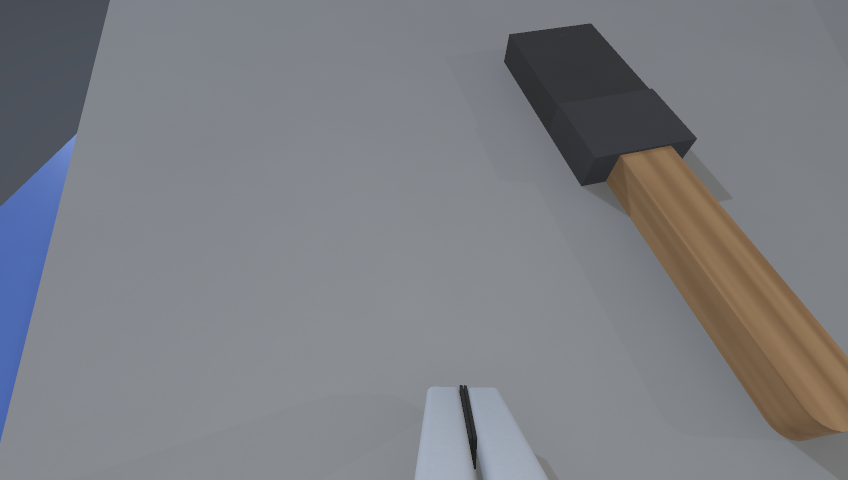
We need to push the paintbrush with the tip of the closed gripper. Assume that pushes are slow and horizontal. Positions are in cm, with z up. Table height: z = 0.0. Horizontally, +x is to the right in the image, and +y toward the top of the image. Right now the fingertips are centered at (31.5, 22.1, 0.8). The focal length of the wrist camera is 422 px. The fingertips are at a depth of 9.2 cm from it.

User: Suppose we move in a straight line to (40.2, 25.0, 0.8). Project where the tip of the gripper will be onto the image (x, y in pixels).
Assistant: (788, 284)

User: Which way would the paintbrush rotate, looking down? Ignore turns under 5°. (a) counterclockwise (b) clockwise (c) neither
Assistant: a

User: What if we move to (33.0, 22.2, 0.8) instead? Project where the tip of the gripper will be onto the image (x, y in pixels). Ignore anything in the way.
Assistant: (530, 393)

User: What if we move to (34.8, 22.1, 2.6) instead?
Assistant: (648, 375)
